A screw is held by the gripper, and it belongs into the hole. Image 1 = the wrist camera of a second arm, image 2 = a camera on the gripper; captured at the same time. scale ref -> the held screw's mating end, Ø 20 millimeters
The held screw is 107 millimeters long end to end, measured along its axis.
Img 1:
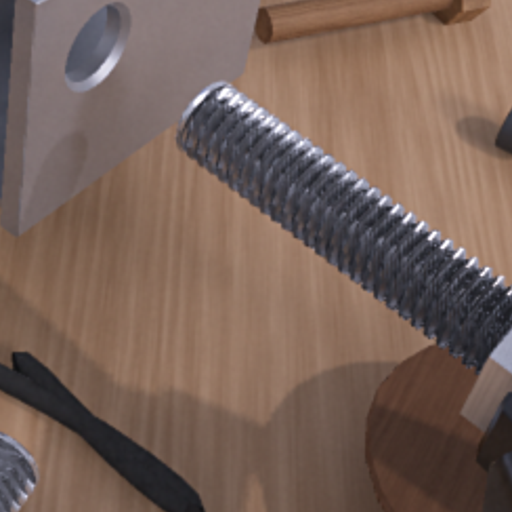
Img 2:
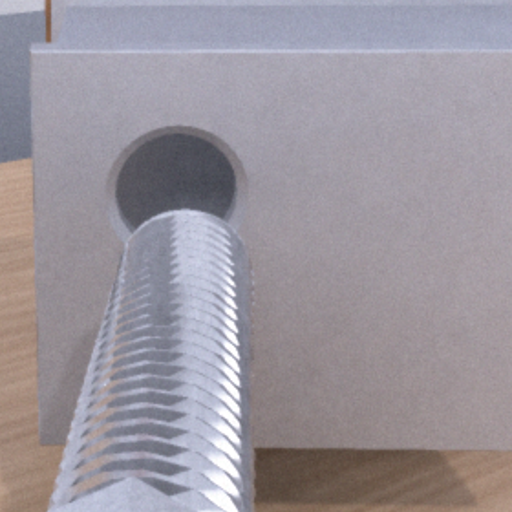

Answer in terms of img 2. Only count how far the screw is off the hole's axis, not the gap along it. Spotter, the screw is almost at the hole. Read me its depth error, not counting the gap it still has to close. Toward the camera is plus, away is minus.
-1.1 mm
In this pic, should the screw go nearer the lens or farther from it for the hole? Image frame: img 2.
Nearer
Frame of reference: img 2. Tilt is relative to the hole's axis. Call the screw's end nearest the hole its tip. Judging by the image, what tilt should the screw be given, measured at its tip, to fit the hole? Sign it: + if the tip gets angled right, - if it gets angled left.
-6°
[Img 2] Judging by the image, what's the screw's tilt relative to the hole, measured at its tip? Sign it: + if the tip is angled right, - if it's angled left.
6°
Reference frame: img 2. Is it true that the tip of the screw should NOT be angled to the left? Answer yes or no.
no
